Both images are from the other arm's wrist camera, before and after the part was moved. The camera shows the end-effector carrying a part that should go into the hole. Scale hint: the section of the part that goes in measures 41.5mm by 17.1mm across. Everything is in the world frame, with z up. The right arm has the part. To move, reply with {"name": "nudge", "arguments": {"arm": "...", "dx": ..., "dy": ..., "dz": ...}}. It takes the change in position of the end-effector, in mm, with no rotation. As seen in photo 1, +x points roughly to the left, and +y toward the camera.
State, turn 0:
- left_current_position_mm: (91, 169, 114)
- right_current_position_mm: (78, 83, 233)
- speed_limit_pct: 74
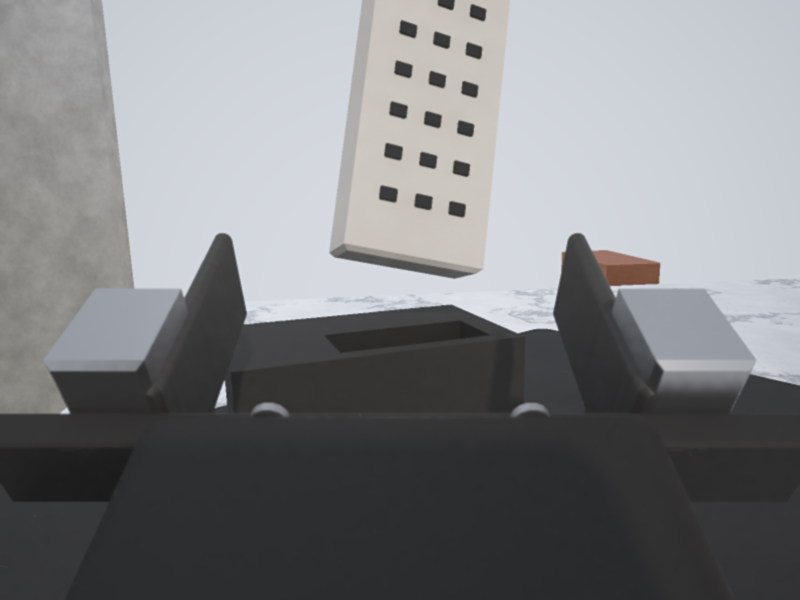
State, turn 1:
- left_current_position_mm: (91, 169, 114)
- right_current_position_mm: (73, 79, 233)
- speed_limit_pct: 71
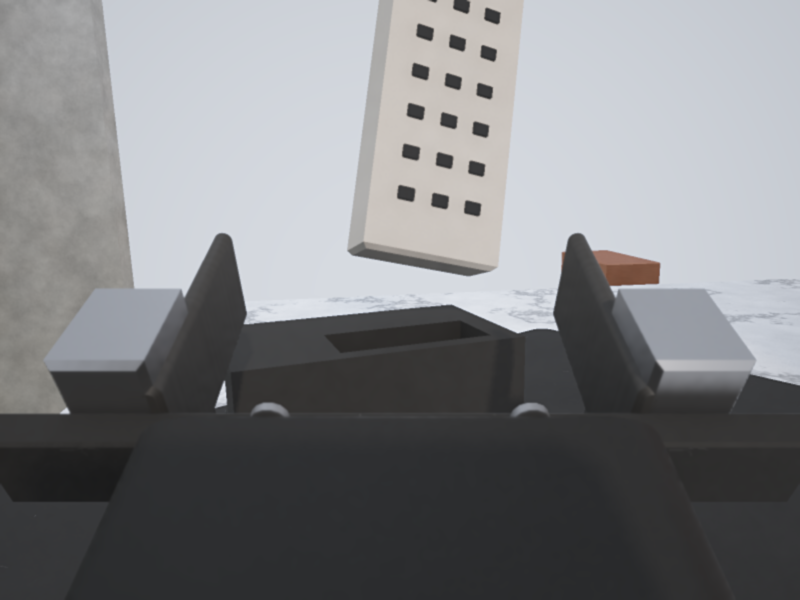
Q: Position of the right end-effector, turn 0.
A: (78, 83, 233)
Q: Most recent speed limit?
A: 71%
